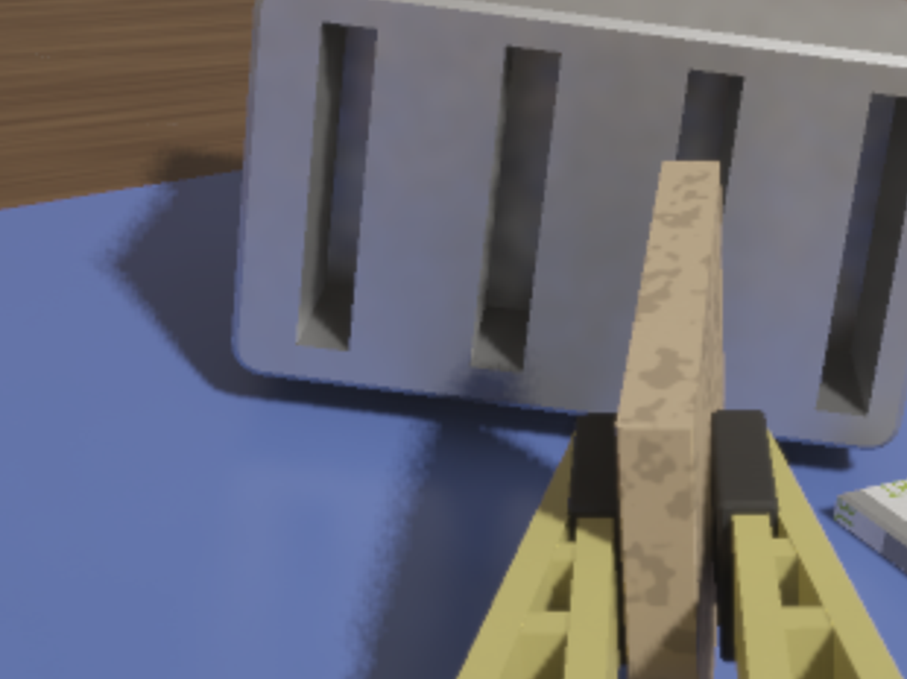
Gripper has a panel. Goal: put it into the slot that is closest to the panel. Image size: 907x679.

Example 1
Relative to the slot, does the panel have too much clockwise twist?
No.
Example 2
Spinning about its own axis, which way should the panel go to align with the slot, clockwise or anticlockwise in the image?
It should go clockwise.
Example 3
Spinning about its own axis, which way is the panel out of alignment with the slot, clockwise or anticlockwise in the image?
It's out anticlockwise.
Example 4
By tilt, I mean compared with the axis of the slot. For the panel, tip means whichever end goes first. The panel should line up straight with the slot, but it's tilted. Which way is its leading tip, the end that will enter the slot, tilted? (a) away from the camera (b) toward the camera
b
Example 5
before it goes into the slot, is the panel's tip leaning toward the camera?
yes
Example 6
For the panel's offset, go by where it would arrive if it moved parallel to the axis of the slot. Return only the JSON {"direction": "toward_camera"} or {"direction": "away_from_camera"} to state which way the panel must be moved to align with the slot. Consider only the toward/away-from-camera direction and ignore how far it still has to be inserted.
{"direction": "toward_camera"}
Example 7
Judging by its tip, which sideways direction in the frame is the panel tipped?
Right
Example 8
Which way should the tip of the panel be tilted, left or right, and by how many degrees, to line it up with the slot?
Left, 5 degrees
